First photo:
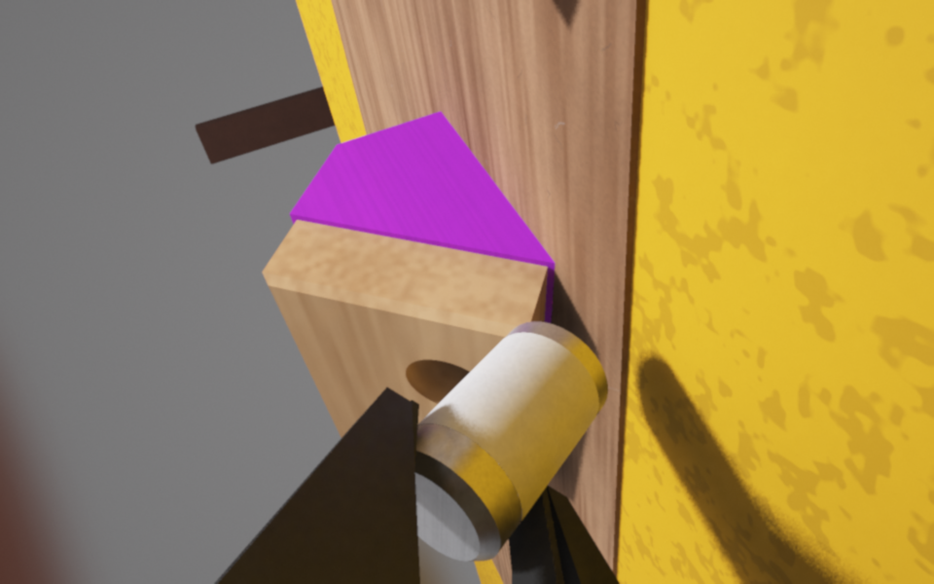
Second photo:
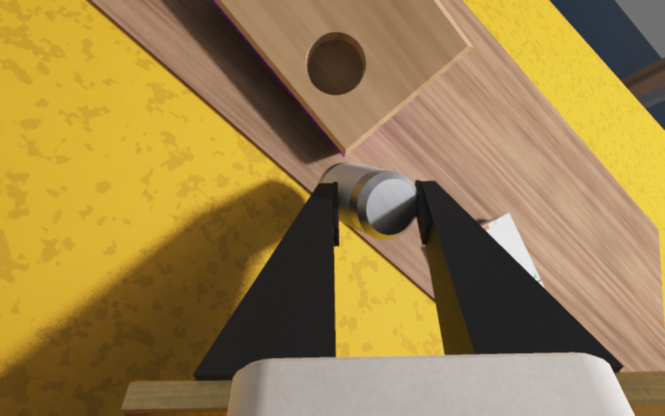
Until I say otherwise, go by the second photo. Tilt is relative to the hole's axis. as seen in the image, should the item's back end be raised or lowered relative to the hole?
it should be lowered.
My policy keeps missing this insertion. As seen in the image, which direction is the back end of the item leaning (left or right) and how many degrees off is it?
Right, 22 degrees
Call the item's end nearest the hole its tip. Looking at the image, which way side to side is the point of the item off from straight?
Left
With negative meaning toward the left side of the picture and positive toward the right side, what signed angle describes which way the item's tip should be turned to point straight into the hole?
+22°
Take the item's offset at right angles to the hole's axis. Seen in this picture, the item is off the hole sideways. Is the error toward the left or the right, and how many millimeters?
Toward the right, 2.1 mm
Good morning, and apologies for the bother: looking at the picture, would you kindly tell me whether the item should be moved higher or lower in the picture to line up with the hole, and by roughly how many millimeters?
Higher, by 44.8 mm
